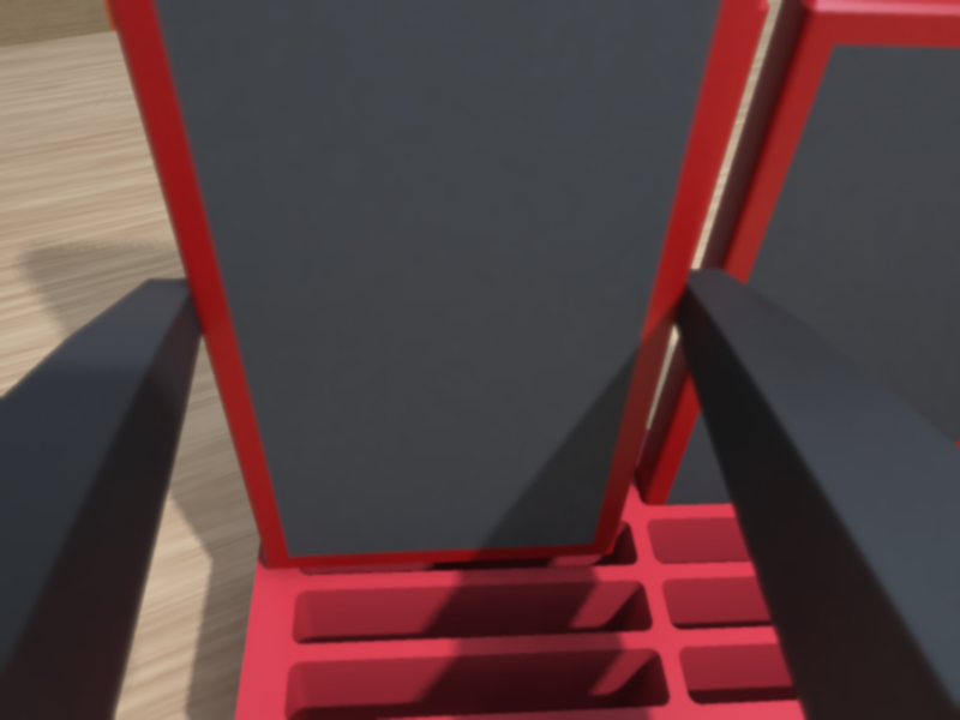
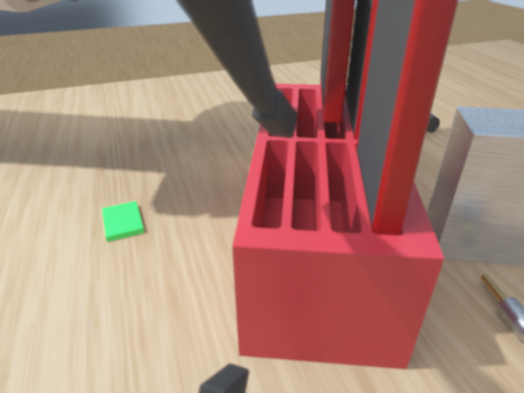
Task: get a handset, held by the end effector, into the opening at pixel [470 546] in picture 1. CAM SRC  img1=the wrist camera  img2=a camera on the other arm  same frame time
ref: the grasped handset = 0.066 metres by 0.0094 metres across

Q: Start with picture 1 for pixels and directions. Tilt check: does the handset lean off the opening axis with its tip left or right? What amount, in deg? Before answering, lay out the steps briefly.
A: Tip at [441, 542]
50 mm back along its center line: [442, 361]
If it were straight, that would be at [449, 361]
The difference has a component of 7.1 px left
At about 6.6 px/mm, that's 7.1 / 6.6 = 1.1 mm
Its back end leans asin(1.1 / 50) = 1° that way, so its tip points right
Answer: Right, 1 degree

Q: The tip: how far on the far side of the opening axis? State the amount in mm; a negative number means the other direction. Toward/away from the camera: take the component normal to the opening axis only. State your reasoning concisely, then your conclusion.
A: Picture 1: tip at [441, 542], opening at [470, 546]
Picture 2: tip at [329, 99], opening at [332, 111]
Let g be the gap along the axis, d the offset away from picture 1's camera, and s the offset to the right in picture 1
s ≈ -5.6 mm
In picture 1 it looks 0.2 mm out along the axis: 0.54 g + 0.84 d + 0.03 s = 0.2
In picture 2 it looks 6.5 mm out along the axis: 0.92 g - 0.01 d - 0.39 s = 6.5
Solving: g = 4.7 mm, d = -2.6 mm
Answer: -2.6

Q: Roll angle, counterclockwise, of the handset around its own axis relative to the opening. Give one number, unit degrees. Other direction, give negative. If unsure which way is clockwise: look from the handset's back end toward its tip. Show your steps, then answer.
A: Across its tip, its midline runs from [274, 549] to [604, 536]
Matched to the opening, that would run from [274, 549] to [604, 536]
So it's rolled about 0°
Answer: 0

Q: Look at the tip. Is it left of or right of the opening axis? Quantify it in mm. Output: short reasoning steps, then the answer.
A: Tip at [441, 542], opening at [470, 546]
Gap along the axis ≈ 4.6 mm
Pushed straight in, it lands at [441, 555]
Its miss has a component of 28.2 px left
Scale that way ≈ 5.01 px/mm
Offset = 28.2 / 5.01 = 5.6 mm
Answer: Left, 5.6 mm

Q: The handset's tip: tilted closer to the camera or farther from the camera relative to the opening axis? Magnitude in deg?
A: 0 degrees
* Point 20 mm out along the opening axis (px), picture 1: [475, 486]
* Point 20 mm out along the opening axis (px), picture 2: [336, 75]
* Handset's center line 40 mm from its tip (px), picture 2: [336, 22]
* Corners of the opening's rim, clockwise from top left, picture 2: [321, 89], [339, 89], [347, 139], [324, 138]
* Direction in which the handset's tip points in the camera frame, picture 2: [0.00, 0.83, 0.56]
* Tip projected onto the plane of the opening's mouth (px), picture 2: [328, 106]
